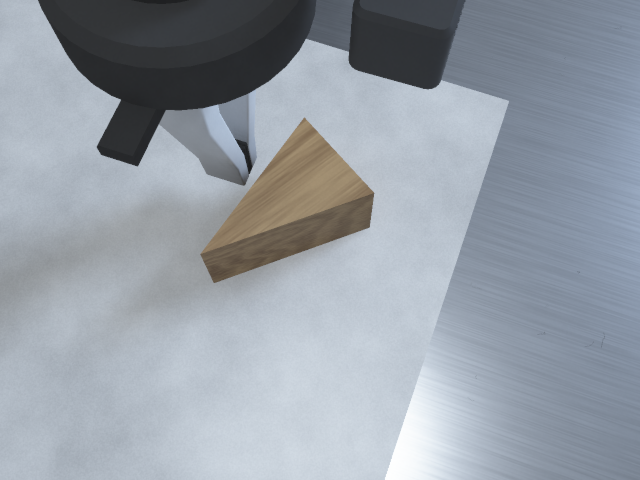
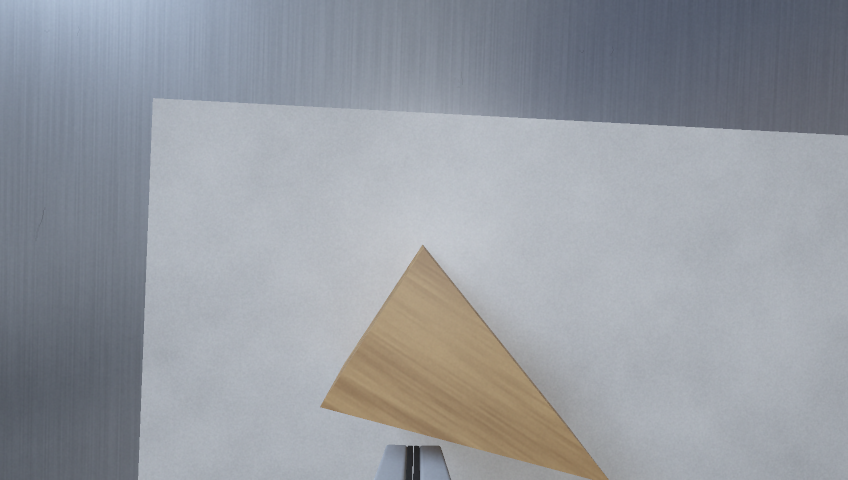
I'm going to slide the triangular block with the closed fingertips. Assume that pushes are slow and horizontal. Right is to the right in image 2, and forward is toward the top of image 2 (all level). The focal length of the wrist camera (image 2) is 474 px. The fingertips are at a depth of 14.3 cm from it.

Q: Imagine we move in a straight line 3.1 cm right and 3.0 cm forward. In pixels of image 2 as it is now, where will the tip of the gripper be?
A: [515, 378]

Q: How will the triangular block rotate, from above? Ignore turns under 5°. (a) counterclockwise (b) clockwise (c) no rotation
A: a
